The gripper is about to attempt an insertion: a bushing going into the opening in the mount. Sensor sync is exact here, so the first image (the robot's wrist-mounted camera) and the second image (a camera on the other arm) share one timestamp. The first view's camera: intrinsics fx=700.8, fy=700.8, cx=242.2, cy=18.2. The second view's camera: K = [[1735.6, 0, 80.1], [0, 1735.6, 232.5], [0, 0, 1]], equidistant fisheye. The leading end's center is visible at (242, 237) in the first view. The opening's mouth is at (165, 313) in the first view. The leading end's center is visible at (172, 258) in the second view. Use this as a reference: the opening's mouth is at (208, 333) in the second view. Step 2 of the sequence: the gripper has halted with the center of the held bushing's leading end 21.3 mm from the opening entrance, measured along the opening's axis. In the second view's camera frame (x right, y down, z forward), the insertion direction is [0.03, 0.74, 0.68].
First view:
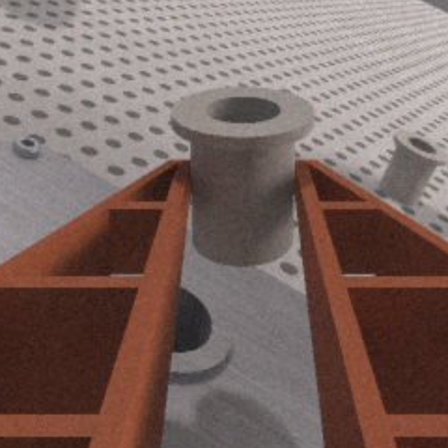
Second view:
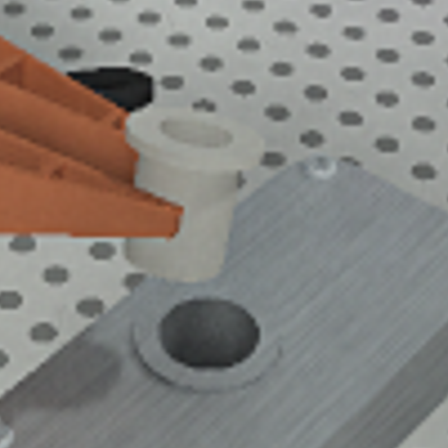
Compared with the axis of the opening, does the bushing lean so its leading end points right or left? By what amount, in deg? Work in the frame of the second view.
left, 9°
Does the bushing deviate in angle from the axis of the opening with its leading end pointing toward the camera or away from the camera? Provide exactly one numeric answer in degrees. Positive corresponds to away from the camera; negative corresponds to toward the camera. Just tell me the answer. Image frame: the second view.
-19
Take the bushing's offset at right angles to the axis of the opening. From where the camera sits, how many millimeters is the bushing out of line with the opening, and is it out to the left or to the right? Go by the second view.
6.3 mm, to the left
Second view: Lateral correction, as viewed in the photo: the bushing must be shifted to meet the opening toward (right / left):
Right
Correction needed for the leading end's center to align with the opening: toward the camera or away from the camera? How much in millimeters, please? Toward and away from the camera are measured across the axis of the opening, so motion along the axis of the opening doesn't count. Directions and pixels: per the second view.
away, 4.4 mm
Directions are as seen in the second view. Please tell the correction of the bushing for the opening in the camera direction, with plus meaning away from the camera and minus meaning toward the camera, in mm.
+4.4 mm
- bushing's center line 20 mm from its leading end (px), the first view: (242, 119)
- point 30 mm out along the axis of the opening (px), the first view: (226, 165)
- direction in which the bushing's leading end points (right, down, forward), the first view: [0.00, 0.97, 0.22]
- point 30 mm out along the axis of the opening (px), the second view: (213, 200)
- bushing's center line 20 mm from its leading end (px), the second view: (194, 142)
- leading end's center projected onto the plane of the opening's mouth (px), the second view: (171, 351)
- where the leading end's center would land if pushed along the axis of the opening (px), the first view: (196, 343)
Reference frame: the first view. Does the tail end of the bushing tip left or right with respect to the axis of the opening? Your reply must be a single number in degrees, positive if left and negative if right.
21
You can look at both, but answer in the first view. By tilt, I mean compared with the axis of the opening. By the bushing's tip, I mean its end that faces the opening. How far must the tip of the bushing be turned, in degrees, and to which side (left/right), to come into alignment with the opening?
21 degrees, left
